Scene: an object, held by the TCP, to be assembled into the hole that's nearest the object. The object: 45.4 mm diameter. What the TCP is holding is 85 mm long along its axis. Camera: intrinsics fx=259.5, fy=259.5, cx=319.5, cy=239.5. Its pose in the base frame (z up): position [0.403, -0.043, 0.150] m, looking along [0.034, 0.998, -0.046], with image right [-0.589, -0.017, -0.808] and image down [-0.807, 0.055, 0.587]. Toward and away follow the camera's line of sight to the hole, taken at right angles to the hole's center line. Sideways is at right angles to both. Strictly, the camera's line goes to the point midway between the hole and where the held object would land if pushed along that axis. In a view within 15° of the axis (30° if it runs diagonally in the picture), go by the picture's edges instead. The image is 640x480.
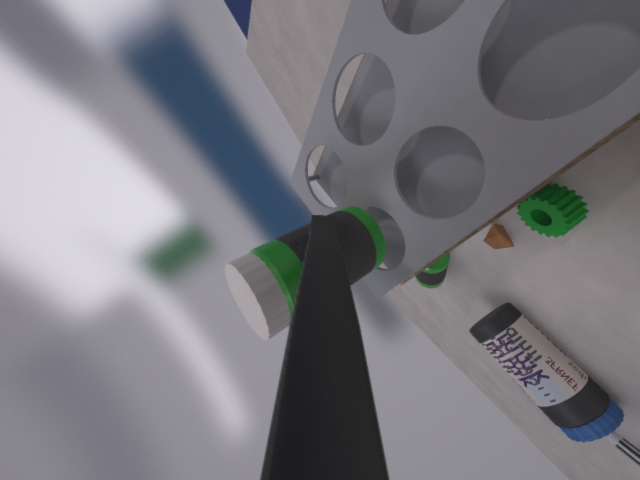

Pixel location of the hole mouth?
(375, 239)

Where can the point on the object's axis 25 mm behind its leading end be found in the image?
(332, 252)

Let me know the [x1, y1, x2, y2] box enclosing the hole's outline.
[350, 206, 405, 270]

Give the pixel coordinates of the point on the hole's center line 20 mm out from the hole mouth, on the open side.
(355, 250)

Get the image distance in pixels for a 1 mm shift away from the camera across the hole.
1.0

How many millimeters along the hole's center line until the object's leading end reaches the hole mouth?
11 mm

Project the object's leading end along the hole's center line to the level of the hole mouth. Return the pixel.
(369, 232)

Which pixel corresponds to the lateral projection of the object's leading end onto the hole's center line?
(365, 244)

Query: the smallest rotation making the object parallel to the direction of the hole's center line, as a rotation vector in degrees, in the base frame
[2, 1, 0]

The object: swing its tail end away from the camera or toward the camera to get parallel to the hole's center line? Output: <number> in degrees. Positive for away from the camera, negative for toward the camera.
-1.9

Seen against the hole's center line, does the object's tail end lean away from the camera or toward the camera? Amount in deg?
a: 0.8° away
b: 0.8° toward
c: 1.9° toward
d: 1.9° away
d

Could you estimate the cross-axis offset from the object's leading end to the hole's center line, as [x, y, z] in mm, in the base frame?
[-6.0, -1.1, 0.3]

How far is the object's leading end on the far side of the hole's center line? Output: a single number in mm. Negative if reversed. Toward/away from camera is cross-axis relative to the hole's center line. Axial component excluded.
1

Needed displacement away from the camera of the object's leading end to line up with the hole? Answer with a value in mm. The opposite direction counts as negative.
-1

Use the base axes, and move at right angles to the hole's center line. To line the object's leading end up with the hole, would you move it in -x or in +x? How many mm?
-x, 6 mm

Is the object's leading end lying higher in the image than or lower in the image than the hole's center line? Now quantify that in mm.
Higher, 6 mm

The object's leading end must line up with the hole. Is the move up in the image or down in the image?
Down

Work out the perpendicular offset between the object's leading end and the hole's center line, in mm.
6 mm
